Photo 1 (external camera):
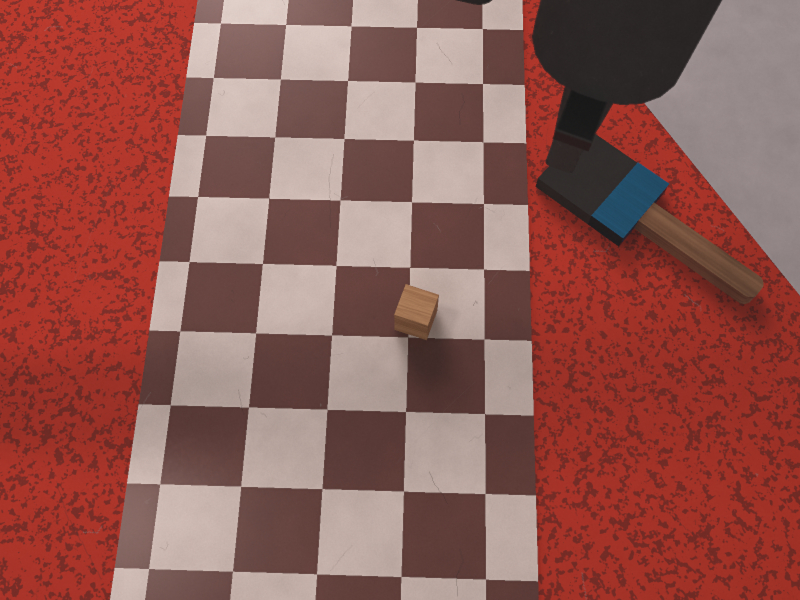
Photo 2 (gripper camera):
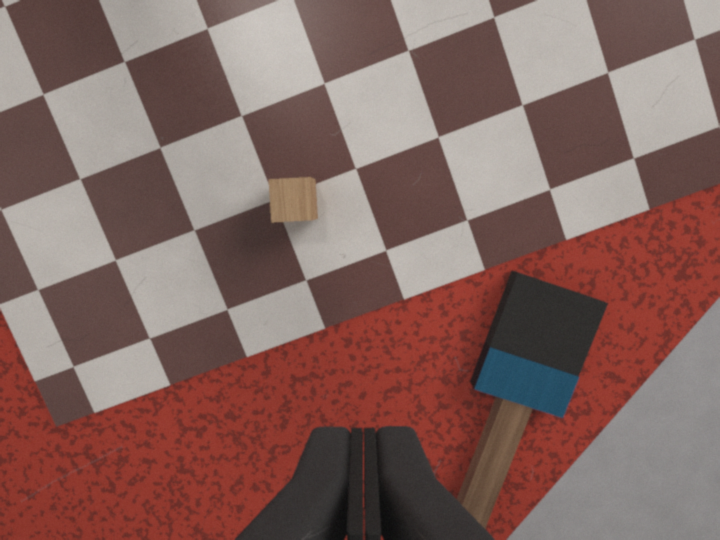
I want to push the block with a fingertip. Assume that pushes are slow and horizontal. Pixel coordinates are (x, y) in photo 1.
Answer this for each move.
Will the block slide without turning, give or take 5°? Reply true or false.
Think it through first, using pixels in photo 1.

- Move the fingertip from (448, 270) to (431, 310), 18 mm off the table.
Center of mass: (416, 312)
Looking along the push, its line passes 9 mm left of the center of mass.
Pushing on the left turns it clockwise.
Answer: false
